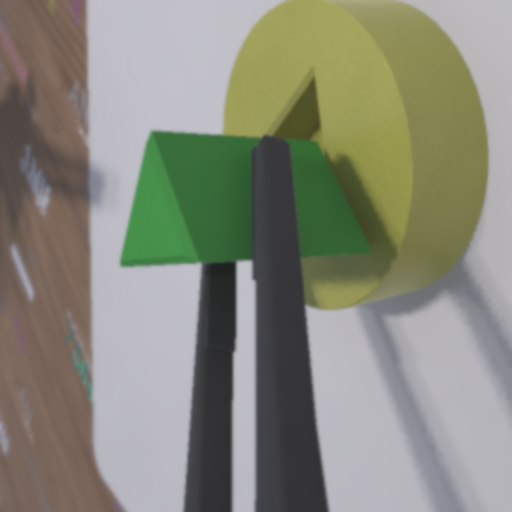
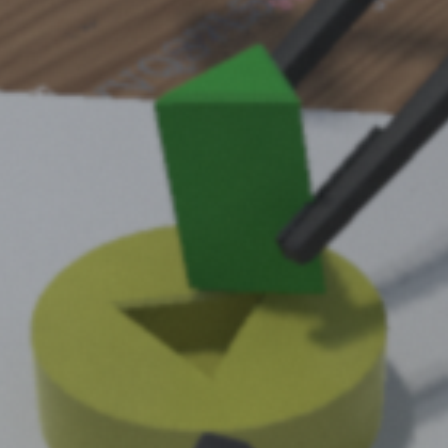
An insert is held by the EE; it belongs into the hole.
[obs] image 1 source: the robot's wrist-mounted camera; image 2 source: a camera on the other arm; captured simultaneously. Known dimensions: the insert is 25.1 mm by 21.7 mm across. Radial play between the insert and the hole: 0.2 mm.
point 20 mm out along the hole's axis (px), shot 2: (194, 222)
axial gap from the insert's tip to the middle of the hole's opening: 1.9 mm
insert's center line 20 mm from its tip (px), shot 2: (252, 173)
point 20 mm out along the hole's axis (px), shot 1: (209, 154)
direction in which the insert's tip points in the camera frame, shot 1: [0.80, 0.03, 0.60]
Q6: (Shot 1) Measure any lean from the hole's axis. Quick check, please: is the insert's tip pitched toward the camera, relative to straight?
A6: No
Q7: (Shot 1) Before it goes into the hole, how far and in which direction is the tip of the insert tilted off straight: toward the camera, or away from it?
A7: 5° away from the camera
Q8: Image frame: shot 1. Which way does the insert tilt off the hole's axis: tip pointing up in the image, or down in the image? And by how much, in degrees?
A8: 7 deg down
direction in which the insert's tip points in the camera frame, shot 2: [0.15, 0.79, 0.59]
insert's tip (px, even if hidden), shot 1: (326, 217)
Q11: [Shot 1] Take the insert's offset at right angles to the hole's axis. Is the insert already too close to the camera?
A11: Yes
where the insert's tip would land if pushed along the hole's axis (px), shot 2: (268, 283)
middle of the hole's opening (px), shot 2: (196, 321)
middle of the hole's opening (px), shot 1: (297, 145)
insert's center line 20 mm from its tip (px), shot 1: (239, 218)
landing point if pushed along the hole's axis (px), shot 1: (334, 215)
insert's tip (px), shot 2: (268, 274)
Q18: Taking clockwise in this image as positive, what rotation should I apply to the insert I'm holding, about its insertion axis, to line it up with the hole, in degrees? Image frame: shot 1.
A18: +34°
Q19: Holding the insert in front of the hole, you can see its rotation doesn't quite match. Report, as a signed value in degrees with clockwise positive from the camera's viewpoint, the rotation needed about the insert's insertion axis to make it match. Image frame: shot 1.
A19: +34 degrees
